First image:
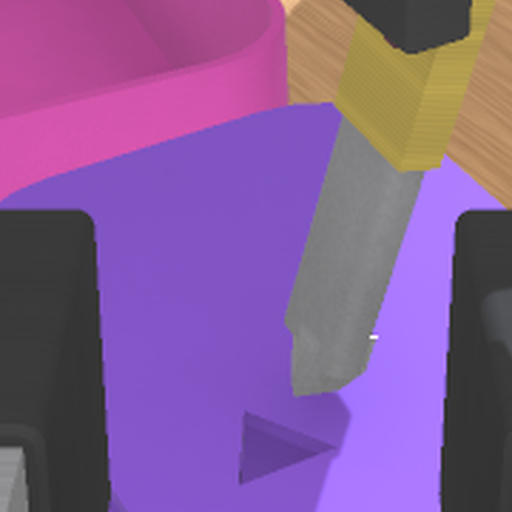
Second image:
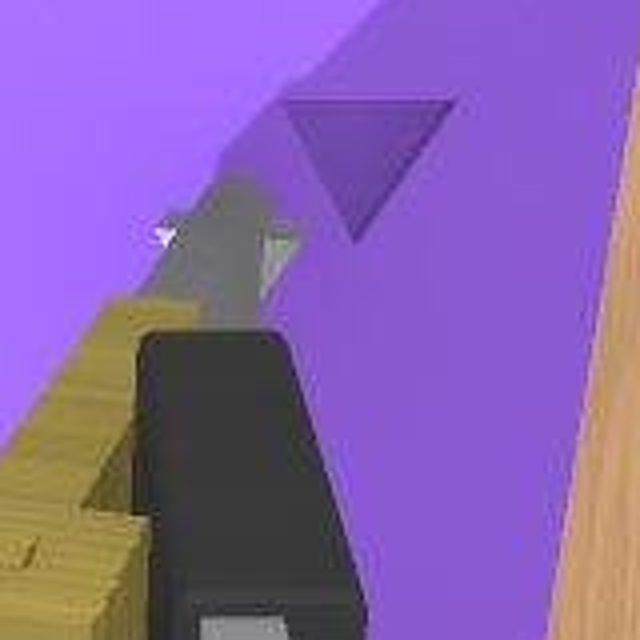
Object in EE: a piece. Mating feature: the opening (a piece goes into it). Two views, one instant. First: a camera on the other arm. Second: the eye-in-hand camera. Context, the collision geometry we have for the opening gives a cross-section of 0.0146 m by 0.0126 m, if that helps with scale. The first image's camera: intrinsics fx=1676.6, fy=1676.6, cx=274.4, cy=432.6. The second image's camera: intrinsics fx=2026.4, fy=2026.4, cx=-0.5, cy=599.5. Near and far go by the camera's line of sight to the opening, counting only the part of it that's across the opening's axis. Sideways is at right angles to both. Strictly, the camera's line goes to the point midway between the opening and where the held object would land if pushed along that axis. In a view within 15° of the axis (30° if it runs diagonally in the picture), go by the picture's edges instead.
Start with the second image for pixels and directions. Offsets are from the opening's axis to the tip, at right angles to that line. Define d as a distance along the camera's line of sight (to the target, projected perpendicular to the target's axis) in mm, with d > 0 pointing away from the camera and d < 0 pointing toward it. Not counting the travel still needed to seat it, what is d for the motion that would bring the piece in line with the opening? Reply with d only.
-2.9
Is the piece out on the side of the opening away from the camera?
Yes
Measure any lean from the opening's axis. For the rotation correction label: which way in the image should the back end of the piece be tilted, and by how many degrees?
Right, 13.4°
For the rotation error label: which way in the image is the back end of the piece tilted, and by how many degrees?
Left, 13.4°
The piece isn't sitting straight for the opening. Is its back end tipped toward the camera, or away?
Toward
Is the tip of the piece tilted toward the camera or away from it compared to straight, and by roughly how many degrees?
Away from the camera, 9.2°
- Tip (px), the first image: [309, 384]
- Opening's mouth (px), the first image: [273, 447]
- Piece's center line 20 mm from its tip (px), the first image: [347, 261]
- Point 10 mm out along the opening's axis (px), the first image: [270, 389]
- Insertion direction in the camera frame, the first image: [0.04, 0.74, 0.67]
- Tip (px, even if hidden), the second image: [246, 240]
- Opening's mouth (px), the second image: [364, 150]
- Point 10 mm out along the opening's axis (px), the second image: [384, 191]
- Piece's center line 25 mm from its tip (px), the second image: [188, 341]
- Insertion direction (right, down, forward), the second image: [0.00, -0.51, 0.86]
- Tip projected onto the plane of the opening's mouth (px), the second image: [244, 235]
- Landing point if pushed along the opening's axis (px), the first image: [309, 391]
